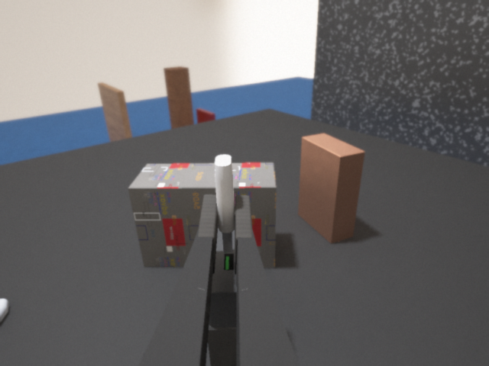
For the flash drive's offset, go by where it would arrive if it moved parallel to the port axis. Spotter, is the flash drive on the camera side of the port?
No
